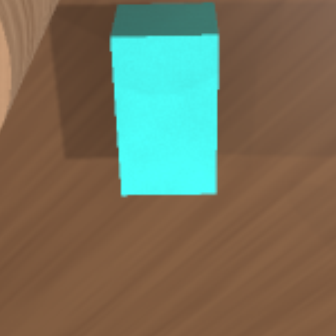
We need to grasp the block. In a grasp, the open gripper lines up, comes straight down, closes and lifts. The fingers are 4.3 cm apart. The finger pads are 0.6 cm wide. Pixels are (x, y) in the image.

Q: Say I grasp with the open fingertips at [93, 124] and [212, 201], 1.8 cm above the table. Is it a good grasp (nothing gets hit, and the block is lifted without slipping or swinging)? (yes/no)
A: no
